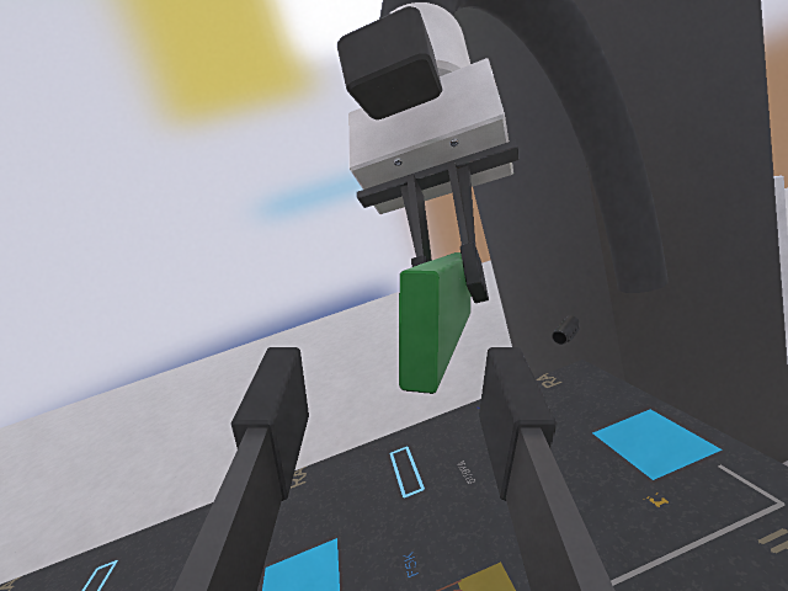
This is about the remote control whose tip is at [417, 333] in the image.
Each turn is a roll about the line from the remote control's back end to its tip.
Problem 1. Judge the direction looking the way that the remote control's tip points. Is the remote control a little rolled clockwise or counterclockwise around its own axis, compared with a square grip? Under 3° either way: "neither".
Counterclockwise

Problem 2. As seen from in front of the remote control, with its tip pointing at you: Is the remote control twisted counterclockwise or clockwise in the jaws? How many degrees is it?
Clockwise, 15.1°
